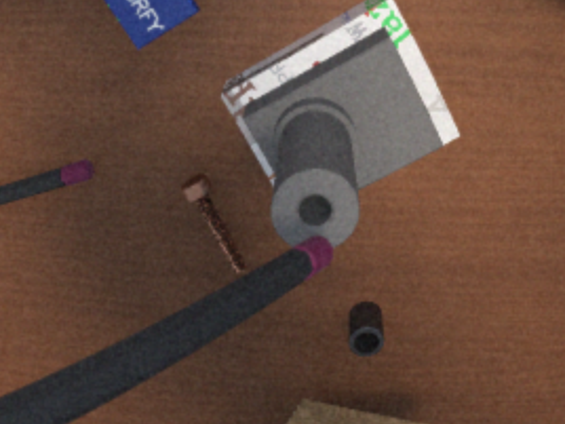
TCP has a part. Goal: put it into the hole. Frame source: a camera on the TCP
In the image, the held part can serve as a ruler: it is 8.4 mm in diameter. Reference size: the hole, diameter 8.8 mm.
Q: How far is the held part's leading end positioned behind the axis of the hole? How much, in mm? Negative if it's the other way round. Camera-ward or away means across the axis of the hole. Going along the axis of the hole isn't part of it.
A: 4.5
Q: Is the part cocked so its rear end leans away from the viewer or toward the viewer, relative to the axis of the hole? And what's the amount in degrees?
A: toward, 13°
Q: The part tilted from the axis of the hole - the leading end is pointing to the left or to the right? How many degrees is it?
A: right, 24°
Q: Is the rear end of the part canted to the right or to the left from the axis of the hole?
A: left
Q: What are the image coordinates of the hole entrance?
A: [315, 212]
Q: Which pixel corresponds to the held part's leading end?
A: [319, 250]
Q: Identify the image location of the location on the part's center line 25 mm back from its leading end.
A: [273, 280]
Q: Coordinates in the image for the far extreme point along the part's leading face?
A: [318, 263]
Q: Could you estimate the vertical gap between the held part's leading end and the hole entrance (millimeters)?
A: 12.0 mm
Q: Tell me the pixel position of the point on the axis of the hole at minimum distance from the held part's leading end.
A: [314, 234]
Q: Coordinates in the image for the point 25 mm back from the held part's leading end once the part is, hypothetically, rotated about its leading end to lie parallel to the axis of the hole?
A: [318, 308]
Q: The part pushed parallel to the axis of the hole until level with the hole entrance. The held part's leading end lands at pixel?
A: [320, 227]
